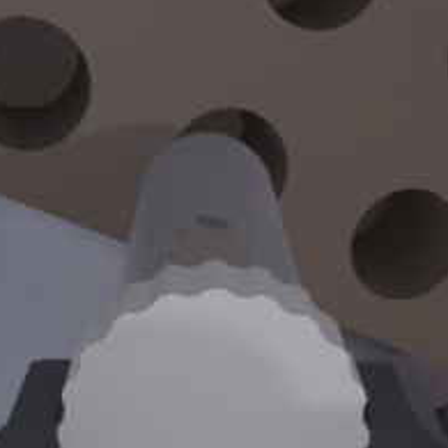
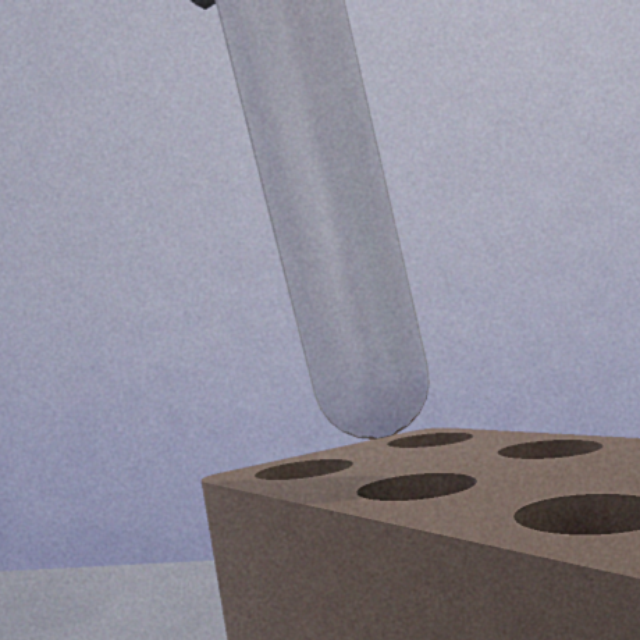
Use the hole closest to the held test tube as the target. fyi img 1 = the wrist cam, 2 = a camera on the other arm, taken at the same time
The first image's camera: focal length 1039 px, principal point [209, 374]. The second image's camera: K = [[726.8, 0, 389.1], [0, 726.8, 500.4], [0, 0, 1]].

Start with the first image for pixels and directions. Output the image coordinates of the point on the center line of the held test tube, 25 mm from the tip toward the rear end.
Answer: [207, 215]

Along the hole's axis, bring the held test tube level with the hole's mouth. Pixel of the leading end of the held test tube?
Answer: [198, 172]

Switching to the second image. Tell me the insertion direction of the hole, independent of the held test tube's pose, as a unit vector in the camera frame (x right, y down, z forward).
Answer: [0.10, 0.97, 0.23]

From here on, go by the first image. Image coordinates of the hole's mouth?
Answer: [227, 170]

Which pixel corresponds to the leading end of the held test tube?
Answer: [206, 185]

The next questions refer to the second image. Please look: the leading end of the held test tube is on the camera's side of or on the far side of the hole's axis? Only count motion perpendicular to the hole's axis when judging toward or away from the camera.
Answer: far side

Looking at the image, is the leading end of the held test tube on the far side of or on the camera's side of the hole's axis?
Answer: far side

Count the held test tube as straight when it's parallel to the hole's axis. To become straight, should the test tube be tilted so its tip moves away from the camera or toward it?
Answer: It should be tilted so its tip moves away from the camera.

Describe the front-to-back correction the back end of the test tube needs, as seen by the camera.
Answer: Leaning toward the camera

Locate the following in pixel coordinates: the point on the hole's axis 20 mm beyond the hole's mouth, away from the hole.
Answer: [407, 395]

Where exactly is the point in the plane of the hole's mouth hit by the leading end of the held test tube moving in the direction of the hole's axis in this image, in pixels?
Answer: [389, 486]

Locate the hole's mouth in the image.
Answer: [416, 485]

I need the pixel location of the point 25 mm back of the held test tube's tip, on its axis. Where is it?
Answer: [357, 324]

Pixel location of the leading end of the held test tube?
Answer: [384, 436]

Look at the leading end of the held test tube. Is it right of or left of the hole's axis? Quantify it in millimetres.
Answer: 6.0 mm left

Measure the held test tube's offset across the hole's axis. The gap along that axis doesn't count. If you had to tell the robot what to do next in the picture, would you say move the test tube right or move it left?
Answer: I'd say move it right.

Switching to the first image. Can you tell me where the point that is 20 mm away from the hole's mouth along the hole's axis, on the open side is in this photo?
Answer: [246, 193]

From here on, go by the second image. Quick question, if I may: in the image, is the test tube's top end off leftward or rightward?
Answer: It is off 8° leftward.

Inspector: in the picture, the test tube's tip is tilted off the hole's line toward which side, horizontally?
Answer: Right

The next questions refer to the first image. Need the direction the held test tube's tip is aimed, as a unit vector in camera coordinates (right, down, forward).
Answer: [-0.01, -0.40, 0.92]
